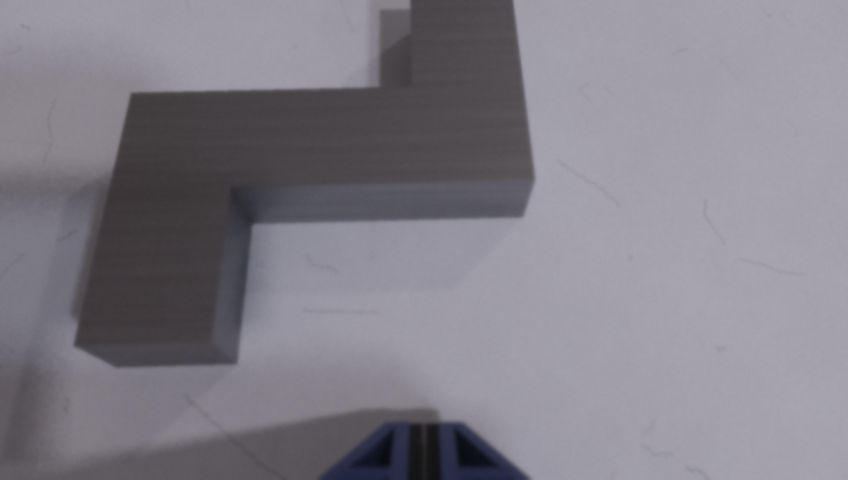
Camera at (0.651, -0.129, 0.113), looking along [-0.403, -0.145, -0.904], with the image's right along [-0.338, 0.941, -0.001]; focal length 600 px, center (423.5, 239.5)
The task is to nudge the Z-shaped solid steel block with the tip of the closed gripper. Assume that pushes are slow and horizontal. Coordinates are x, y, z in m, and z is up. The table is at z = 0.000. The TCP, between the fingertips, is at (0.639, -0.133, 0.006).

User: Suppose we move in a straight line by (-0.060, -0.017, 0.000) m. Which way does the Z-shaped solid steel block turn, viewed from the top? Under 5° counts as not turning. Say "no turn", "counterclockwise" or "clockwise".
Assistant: counterclockwise

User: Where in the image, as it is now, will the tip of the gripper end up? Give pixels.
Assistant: (443, 138)

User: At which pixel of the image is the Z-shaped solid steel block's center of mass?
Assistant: (331, 156)

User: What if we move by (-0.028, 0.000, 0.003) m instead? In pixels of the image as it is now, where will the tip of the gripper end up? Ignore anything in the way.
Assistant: (476, 287)

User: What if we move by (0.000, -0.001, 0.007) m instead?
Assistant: (421, 434)
